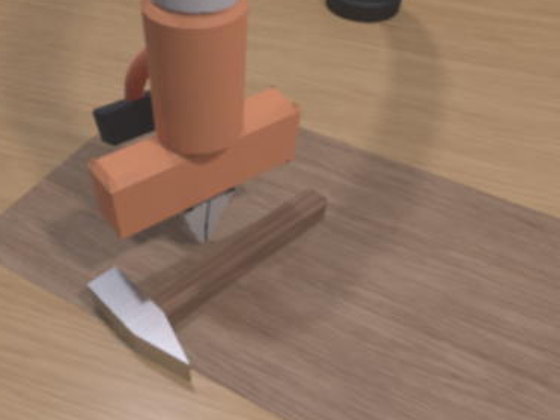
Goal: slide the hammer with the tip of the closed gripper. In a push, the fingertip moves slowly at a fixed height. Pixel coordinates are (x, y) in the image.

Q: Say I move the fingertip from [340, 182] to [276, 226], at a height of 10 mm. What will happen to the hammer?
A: It slides along with almost no turn.
